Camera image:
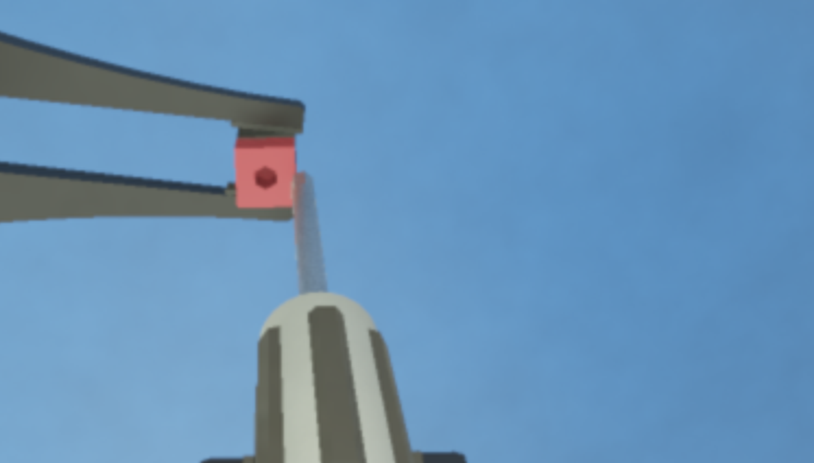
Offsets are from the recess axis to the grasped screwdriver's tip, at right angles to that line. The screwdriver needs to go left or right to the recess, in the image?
Left

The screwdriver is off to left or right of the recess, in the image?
Right

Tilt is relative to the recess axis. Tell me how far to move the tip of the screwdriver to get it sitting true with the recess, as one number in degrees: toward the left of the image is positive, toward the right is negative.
-2°

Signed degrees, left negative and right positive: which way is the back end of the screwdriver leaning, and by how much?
+2°

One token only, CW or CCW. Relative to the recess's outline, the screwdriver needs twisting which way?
CCW

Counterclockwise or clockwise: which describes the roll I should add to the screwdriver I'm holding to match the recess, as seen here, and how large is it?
Counterclockwise, 13°.

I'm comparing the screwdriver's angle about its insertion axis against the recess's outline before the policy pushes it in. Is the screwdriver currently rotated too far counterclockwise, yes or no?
No.
